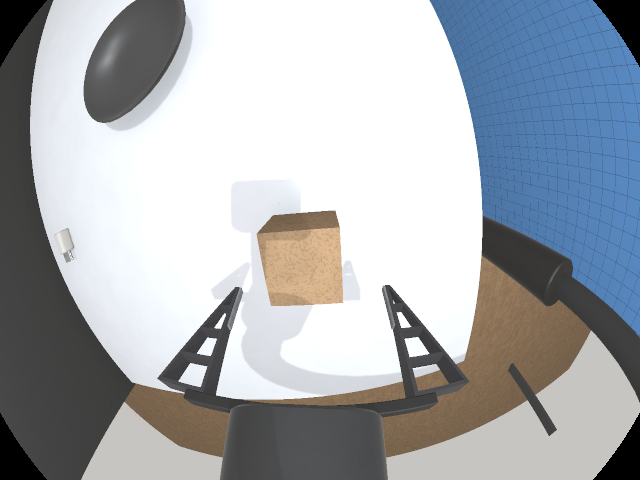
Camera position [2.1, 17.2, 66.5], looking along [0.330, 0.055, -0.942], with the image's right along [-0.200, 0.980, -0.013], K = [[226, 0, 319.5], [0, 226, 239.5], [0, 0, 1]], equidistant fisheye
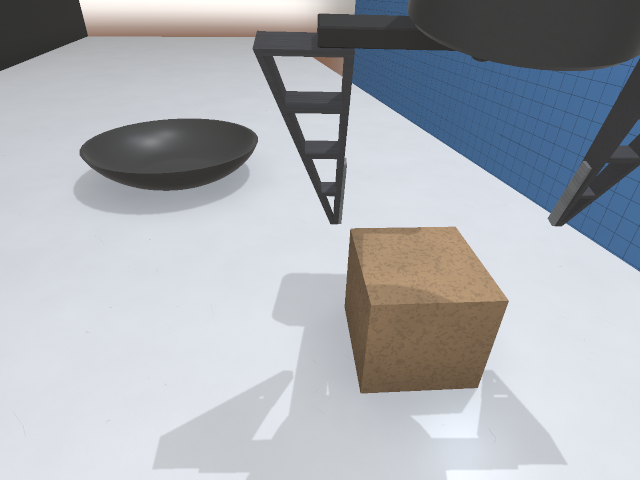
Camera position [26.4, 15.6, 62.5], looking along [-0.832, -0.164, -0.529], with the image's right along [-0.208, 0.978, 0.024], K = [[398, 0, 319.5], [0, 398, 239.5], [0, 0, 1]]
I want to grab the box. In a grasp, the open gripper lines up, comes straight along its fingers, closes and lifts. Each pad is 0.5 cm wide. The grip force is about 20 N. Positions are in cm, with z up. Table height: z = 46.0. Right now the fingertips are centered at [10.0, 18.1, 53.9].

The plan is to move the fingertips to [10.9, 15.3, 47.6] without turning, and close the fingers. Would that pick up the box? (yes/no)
no
